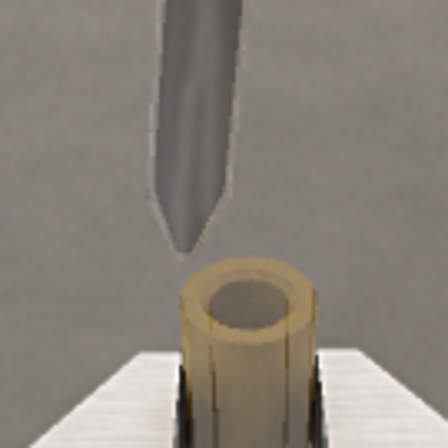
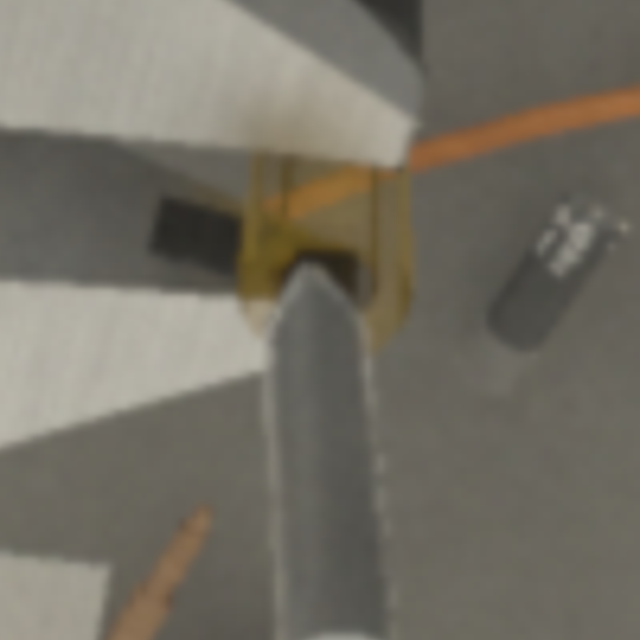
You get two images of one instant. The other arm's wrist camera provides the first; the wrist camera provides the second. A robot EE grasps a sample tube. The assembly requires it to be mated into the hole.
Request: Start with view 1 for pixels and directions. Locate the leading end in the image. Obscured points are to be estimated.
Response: (183,256)
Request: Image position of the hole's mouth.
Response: (248,298)
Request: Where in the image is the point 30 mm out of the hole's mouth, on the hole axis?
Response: (245,57)
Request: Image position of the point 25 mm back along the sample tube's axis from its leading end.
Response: (201,32)
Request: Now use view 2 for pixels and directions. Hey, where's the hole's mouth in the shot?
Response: (324,295)
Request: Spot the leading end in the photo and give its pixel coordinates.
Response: (309,274)
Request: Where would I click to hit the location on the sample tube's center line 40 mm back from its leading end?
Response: (336,629)
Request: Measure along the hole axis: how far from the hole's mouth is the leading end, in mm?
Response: 8.3 mm
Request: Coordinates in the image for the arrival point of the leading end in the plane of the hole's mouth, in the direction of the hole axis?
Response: (312,224)
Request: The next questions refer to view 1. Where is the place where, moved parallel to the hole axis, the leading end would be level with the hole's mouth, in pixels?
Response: (187,316)
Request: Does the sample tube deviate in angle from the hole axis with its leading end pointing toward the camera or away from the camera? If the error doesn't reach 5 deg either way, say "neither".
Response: Toward
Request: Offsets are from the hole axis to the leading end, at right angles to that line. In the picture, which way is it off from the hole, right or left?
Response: left
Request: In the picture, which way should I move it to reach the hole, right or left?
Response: right
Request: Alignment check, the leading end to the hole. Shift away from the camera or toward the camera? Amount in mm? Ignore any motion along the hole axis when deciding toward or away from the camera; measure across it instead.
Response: Away, 2.8 mm
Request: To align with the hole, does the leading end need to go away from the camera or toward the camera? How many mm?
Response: Away, 2.8 mm
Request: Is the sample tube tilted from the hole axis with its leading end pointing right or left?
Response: Left
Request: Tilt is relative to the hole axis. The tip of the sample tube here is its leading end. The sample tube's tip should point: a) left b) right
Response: b
